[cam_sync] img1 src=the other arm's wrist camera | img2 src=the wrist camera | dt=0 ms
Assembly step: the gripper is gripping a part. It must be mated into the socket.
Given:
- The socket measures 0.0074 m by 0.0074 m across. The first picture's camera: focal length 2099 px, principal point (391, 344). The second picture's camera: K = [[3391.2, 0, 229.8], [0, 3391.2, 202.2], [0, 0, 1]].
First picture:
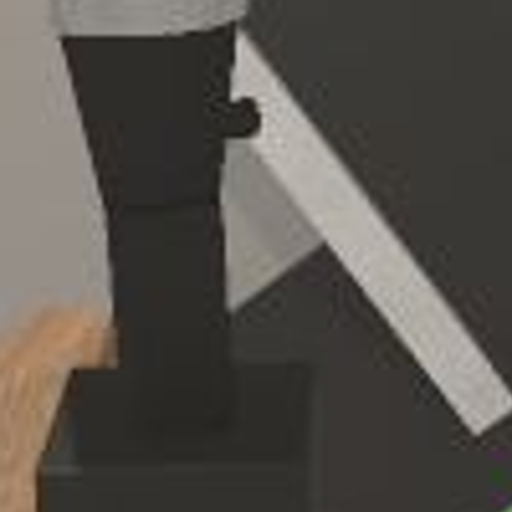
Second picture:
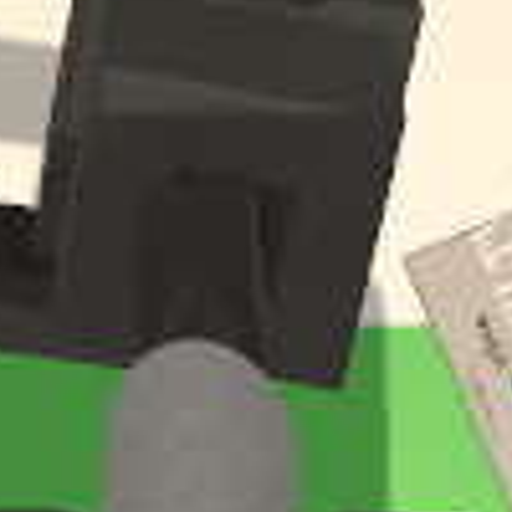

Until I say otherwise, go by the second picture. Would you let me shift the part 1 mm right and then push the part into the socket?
Not yet. Roll the part 19° clockwise, as seen from its back end. Then make that move, and guide it straight in.
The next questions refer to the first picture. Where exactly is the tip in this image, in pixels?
(177, 416)
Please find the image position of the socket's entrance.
(182, 411)
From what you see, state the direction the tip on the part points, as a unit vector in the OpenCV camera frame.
[0.03, 0.93, 0.38]
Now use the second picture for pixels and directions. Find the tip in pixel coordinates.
(203, 229)
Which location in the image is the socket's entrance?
(224, 235)
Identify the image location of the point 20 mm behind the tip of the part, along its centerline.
(201, 381)
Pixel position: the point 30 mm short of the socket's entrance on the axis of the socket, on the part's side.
(223, 481)
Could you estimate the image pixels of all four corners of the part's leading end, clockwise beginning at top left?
(140, 186), (250, 171), (266, 272), (157, 286)
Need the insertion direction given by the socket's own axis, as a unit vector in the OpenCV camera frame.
[0.00, -0.41, 0.91]
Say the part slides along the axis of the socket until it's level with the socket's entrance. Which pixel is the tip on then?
(203, 228)
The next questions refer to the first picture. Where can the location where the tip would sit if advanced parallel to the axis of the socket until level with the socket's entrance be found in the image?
(177, 418)
